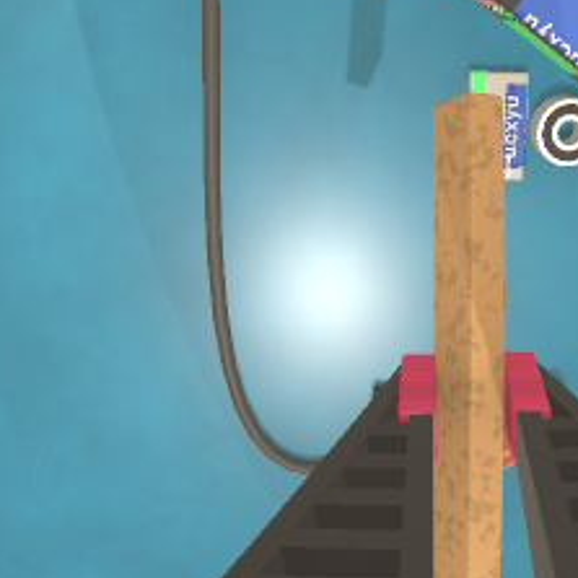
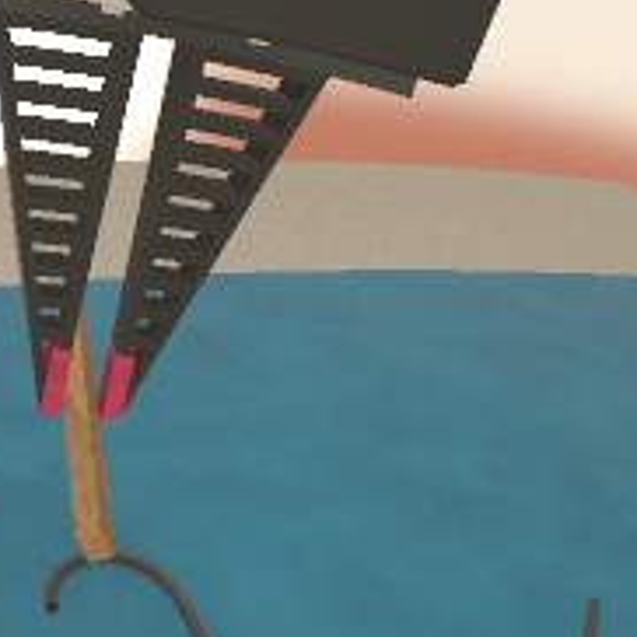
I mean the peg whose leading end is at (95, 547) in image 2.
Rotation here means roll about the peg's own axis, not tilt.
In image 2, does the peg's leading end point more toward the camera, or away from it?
toward

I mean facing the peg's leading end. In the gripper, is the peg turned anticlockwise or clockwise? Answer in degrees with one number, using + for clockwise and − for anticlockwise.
-31

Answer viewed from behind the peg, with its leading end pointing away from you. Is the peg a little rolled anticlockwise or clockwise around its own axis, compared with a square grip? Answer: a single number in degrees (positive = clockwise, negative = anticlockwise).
31

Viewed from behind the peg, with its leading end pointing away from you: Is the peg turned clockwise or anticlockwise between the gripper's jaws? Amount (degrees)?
clockwise, 31°
